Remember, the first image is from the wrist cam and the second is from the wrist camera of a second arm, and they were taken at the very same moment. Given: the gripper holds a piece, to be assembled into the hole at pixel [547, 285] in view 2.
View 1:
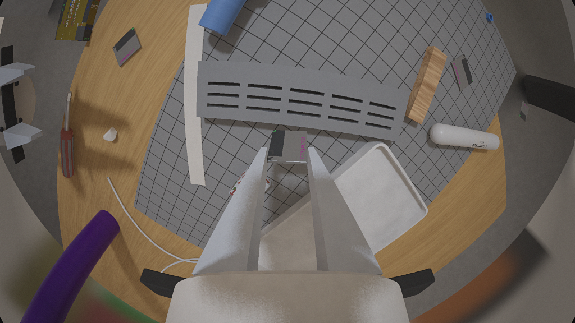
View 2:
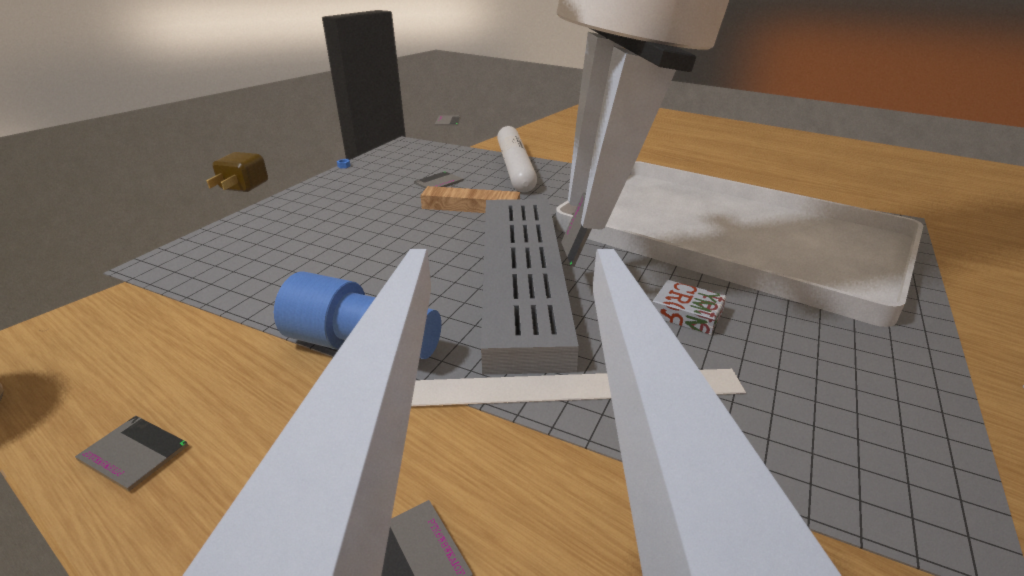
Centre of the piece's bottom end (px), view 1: (290, 131)
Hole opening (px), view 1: (262, 109)
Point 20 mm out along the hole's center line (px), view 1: (259, 114)
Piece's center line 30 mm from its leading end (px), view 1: (287, 160)
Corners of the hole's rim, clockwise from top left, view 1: (246, 106), (279, 109), (279, 112), (245, 109)
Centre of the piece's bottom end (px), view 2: (567, 254)
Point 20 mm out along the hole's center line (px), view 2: (548, 250)
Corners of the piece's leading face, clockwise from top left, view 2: (561, 242), (564, 243), (574, 267), (570, 266)
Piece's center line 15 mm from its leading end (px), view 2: (577, 231)
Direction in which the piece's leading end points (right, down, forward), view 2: [-0.32, 0.79, 0.53]
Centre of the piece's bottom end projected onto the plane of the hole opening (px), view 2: (566, 264)
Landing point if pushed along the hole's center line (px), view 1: (289, 129)
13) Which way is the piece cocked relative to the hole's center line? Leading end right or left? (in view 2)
Left
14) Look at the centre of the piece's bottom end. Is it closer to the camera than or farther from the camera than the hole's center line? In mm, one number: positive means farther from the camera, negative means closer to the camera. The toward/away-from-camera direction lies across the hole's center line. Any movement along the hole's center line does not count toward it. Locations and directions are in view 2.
22.6
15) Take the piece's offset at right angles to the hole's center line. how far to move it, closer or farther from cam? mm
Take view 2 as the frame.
closer, 22.6 mm
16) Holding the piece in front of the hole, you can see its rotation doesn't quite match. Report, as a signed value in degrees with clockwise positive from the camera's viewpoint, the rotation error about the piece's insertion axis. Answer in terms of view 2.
-7 degrees
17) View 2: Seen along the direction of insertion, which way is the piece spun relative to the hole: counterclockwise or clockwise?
It's spun counterclockwise.
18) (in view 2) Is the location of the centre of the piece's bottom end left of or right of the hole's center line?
Right
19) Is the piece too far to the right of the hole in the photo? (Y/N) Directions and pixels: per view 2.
Y
